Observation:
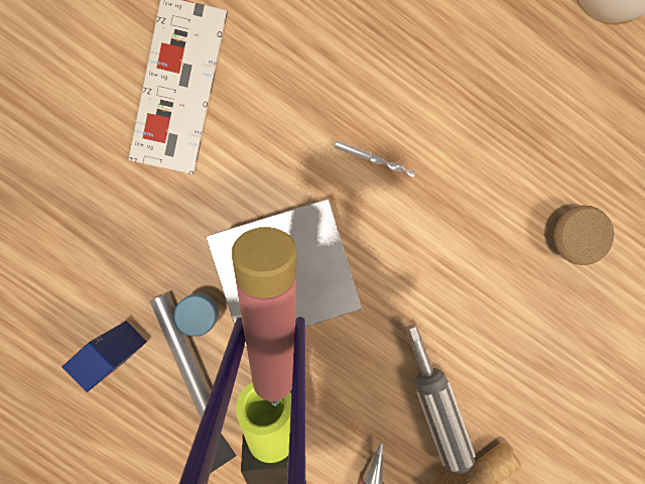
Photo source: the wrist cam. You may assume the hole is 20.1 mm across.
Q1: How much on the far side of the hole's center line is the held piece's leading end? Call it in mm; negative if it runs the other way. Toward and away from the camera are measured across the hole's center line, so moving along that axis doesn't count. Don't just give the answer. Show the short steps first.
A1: Leading end at (274,403), hole at (264,405)
Gap along the axis ≈ 4.1 mm
Pushed straight in, it lands at (275,407)
Its miss has a component of 5.6 px toward the camera
Scale that way ≈ 1.91 px/mm
Offset = 5.6 / 1.91 = 2.9 mm
Final answer: -2.9
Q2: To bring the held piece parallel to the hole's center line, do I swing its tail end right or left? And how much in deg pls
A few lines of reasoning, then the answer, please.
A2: Leading end at (274,403)
50 mm back along its center line: (271,360)
If it were straight, that would be at (263,353)
The difference has a component of 6.0 px right
At about 2.47 px/mm, that's 6.0 / 2.47 = 2.4 mm
Its tail end leans asin(2.4 / 50) = 3° that way, so its leading end points left
Final answer: Left, 3°
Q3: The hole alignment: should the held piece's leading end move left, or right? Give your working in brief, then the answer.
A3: Leading end at (274,403), hole at (264,405)
Gap along the axis ≈ 4.1 mm
Pushed straight in, it lands at (275,407)
Its miss has a component of 10.5 px right
Scale that way ≈ 2.01 px/mm
Offset = 10.5 / 2.01 = 5.2 mm
Final answer: Left
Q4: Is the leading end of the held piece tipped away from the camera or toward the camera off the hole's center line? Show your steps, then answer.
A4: Leading end at (274,403)
50 mm back along its center line: (271,360)
If it were straight, that would be at (263,353)
The difference has a component of 8.8 px toward the camera
At about 2.16 px/mm, that's 8.8 / 2.16 = 4.1 mm
Its tail end leans asin(4.1 / 50) = 5° that way, so its leading end points away from the camera
Final answer: Away
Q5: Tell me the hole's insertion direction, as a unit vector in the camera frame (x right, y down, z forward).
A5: [0.01, 0.71, 0.71]
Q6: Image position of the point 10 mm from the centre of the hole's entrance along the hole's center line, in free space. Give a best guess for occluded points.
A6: (262,396)
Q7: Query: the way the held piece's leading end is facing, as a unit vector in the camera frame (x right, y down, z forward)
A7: [-0.06, 0.66, 0.75]
